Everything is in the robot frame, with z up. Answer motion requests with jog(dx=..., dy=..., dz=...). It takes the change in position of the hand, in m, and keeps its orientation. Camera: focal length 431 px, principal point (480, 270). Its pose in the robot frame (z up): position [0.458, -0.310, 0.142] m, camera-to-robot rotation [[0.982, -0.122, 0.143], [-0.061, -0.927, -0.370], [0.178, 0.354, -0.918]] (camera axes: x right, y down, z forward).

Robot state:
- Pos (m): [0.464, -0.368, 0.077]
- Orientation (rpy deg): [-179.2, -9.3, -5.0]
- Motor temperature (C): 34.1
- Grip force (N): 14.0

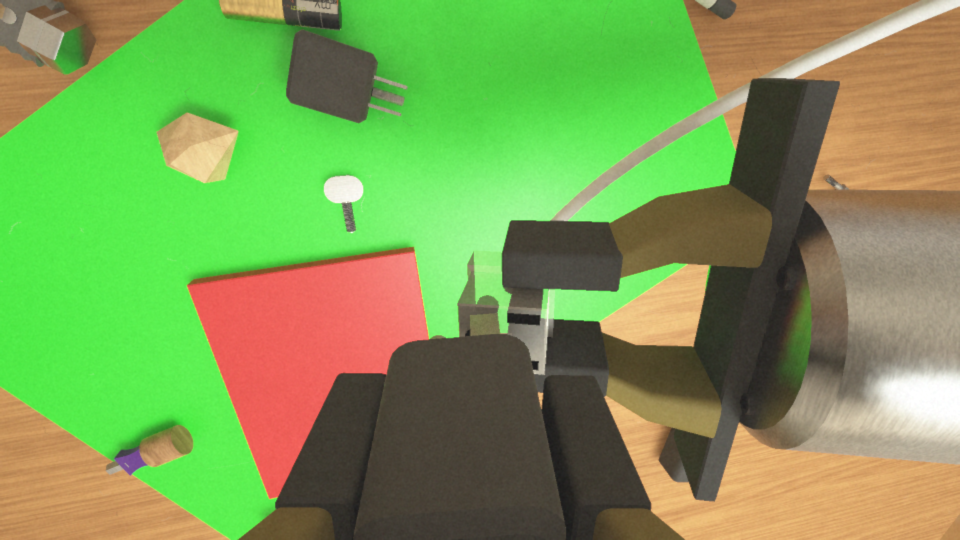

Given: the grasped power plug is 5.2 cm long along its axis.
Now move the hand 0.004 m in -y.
jog(dx=0.000, dy=-0.004, dz=0.000)
